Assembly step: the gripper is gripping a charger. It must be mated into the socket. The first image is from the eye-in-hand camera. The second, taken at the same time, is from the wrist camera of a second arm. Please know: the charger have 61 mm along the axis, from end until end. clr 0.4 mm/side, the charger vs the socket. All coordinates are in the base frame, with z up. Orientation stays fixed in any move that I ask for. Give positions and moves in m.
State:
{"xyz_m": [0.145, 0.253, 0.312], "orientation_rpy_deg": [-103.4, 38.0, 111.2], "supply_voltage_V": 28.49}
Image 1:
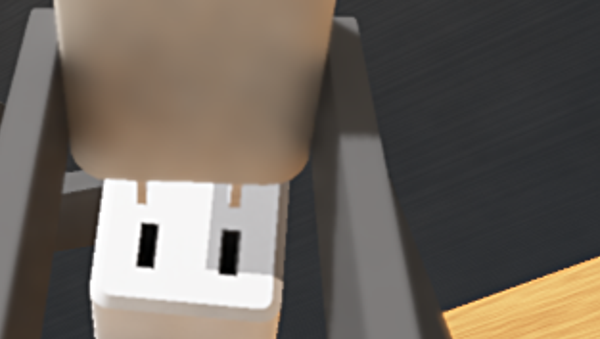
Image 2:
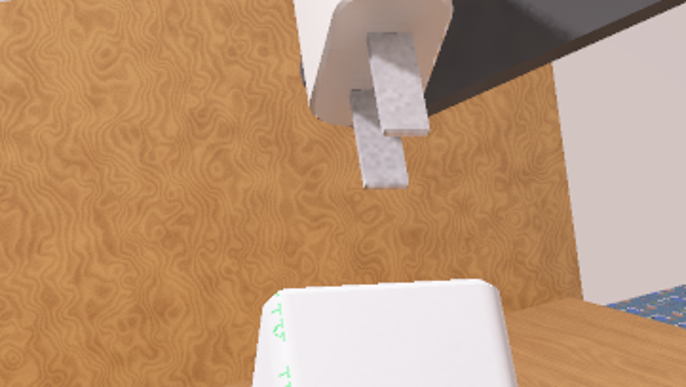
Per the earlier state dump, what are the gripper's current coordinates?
[0.145, 0.253, 0.312]
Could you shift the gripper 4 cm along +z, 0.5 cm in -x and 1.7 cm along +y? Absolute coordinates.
[0.140, 0.270, 0.352]
